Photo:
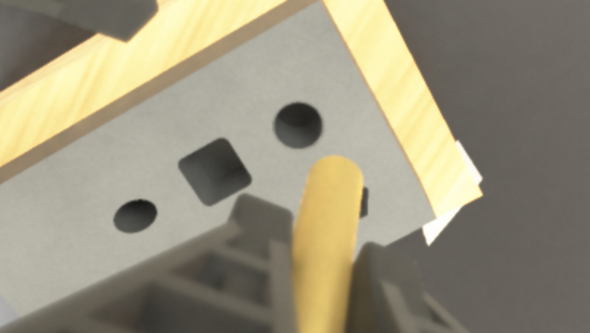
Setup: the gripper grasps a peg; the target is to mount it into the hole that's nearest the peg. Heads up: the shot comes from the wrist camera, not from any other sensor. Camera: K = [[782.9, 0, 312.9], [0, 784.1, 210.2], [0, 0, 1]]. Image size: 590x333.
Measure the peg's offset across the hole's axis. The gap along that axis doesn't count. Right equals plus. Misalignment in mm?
4.9 mm
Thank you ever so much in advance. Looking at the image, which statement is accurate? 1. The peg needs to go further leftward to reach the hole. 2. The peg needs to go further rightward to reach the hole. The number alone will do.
1
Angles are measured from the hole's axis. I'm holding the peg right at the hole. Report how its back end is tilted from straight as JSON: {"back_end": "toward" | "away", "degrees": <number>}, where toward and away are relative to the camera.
{"back_end": "away", "degrees": 4}
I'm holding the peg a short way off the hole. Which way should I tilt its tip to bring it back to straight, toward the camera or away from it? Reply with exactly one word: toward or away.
away
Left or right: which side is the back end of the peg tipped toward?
Left
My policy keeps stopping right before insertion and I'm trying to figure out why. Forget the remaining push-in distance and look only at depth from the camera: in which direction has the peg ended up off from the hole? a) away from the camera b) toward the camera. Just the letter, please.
b
